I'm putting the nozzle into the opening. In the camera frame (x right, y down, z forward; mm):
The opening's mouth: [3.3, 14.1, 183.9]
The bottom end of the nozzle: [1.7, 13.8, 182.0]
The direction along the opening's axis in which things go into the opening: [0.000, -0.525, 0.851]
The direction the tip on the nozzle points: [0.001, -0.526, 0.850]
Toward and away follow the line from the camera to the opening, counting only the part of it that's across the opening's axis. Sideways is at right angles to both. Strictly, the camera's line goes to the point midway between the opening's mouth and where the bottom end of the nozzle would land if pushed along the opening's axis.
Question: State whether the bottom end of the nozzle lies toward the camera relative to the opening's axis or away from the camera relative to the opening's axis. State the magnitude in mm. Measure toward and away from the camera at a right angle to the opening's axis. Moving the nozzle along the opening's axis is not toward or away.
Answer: 1.3 mm toward

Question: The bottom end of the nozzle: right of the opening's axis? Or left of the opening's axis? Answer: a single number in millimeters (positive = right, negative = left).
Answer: -1.5

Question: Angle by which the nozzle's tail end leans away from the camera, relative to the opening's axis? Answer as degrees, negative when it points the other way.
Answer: 0.1
